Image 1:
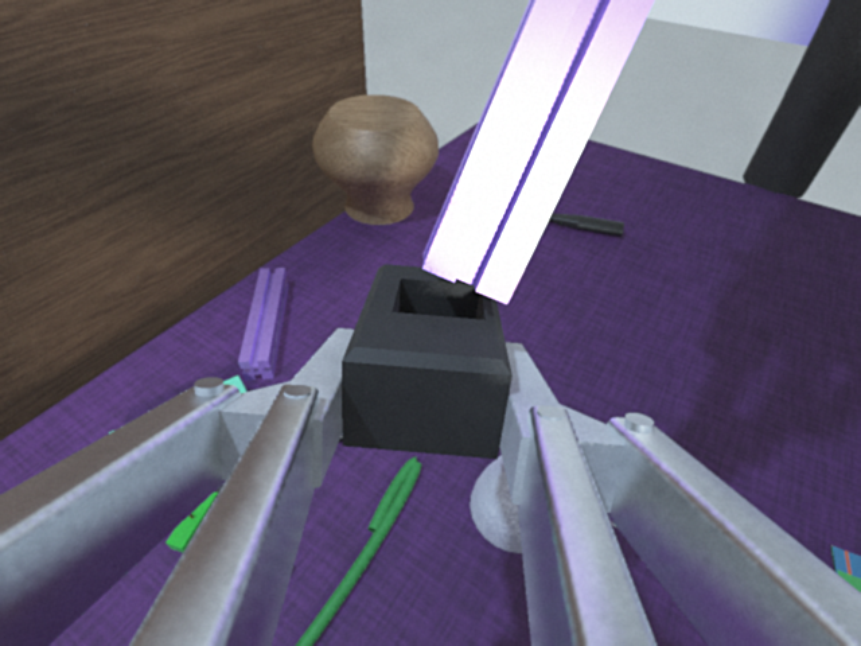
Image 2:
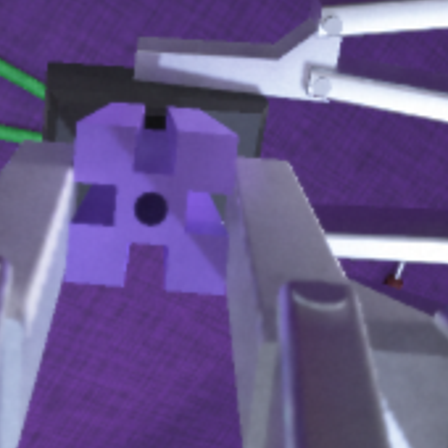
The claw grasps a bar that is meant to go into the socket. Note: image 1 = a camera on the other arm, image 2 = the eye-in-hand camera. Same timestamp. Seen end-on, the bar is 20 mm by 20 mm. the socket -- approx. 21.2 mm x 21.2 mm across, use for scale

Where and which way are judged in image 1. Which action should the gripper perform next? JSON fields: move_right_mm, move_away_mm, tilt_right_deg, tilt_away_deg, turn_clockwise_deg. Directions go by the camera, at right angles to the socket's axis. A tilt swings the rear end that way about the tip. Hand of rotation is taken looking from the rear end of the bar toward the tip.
{"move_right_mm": -4.9, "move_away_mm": 1.3, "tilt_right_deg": -18, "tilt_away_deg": -10, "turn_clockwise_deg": 0}
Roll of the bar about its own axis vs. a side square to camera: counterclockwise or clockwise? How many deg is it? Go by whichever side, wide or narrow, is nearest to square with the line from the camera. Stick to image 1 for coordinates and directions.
9° counterclockwise
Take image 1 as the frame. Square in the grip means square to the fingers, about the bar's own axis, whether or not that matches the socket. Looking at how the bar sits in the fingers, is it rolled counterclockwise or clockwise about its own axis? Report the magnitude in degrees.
0°
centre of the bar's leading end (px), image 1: [462, 276]
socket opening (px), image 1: [439, 297]
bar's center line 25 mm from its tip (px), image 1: [508, 174]
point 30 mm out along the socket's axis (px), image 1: [451, 171]
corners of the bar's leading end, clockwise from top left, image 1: [423, 253], [494, 283], [507, 303], [422, 268]
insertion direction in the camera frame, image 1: [-0.08, 0.89, 0.44]
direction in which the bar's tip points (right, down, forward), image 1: [-0.39, 0.88, 0.27]
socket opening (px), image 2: [140, 156]
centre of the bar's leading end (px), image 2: [152, 148]
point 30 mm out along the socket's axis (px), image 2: [157, 213]
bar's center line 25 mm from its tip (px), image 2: [152, 157]
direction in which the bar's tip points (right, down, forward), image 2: [0.02, -0.06, 1.00]
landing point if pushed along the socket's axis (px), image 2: [149, 138]
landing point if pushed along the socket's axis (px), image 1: [459, 301]
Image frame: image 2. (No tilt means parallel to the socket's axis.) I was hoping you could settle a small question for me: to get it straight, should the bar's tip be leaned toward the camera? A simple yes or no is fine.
Yes
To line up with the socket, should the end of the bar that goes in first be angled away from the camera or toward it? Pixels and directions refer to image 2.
toward
